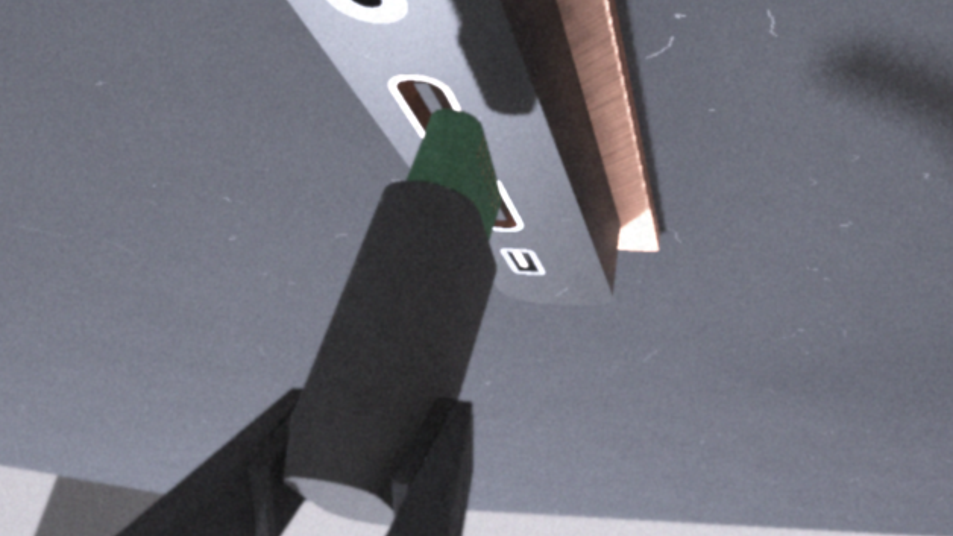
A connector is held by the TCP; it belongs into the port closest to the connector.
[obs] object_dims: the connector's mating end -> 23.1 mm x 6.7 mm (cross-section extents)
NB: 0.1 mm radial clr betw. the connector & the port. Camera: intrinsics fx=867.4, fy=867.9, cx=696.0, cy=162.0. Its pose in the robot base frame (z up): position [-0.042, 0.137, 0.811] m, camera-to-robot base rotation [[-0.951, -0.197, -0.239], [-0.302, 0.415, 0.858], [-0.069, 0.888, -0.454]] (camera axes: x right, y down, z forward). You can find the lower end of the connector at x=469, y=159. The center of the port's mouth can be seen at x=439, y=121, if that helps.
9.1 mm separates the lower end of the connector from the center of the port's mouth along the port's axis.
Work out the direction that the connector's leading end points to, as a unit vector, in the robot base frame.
[-0.10, 0.10, -0.99]

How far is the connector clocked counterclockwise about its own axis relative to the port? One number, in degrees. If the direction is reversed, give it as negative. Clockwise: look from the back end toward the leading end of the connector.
-3.7

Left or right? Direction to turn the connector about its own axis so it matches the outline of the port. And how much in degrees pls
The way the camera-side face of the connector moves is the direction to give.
3.7 degrees left

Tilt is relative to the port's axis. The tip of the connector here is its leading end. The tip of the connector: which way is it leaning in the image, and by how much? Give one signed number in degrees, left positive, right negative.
-6.2°

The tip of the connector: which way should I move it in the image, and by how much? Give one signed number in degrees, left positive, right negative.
6.2°

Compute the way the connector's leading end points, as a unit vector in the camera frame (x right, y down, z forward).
[0.14, -0.82, 0.56]

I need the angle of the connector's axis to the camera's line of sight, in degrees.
59.6

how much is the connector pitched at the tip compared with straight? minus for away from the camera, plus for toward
-5.3°

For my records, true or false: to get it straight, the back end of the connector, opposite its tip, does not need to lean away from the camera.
False

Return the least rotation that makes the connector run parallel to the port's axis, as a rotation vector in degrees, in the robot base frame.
[-5, -6, 0]

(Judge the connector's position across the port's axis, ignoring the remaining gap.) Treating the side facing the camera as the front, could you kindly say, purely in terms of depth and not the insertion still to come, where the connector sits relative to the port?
In front of it

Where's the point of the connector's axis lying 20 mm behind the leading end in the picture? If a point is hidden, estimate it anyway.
x=423, y=290

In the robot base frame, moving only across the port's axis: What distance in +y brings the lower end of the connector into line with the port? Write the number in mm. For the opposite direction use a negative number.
8.5

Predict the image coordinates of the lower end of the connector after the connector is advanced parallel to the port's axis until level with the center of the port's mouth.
x=481, y=102

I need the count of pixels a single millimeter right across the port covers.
7.0

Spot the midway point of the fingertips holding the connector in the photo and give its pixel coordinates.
x=386, y=425

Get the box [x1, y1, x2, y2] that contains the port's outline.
[395, 79, 477, 157]
